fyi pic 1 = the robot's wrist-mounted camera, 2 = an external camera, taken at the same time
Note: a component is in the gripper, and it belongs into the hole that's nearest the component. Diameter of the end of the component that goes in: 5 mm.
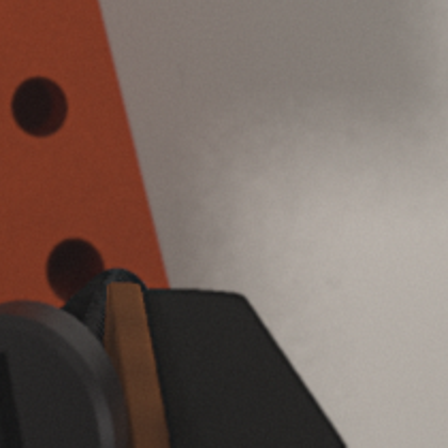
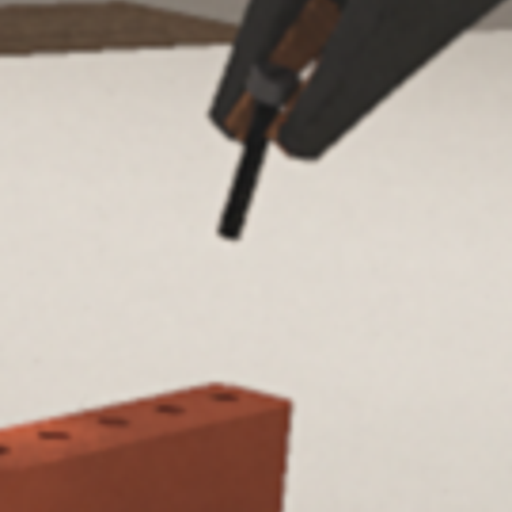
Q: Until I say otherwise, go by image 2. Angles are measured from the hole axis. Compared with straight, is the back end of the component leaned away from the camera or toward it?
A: Toward the camera
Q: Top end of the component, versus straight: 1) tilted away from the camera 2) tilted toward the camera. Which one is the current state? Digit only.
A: 2
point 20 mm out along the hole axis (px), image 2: [234, 288]
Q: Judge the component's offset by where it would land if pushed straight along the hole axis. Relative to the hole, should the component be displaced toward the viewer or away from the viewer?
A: Away from the viewer
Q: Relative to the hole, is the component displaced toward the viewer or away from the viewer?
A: Toward the viewer
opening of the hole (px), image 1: [75, 271]
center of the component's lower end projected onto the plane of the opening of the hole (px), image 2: [213, 398]
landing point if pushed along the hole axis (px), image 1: [77, 245]
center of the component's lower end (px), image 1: [120, 304]
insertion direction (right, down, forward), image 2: [-0.11, 0.99, 0.11]
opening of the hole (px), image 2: [224, 397]
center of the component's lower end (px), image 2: [228, 235]
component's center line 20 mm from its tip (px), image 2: [259, 135]
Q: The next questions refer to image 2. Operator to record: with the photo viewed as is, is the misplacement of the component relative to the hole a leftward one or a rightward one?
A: Leftward
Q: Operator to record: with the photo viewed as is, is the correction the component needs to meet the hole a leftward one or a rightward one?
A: Rightward
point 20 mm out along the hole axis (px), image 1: [101, 312]
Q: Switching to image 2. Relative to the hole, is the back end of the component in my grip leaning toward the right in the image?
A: Yes
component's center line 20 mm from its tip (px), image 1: [64, 370]
